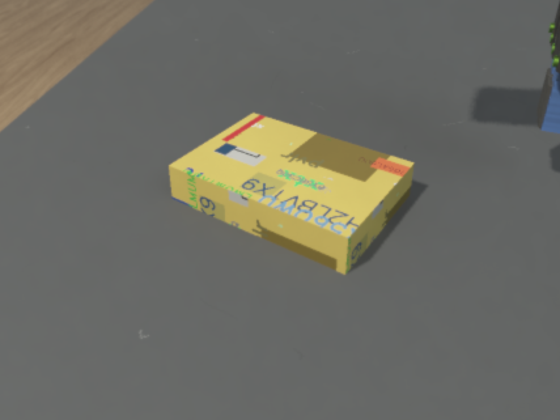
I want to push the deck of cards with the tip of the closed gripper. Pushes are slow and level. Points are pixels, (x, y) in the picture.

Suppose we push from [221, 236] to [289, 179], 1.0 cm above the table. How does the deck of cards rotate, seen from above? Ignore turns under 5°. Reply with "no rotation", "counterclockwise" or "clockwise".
no rotation
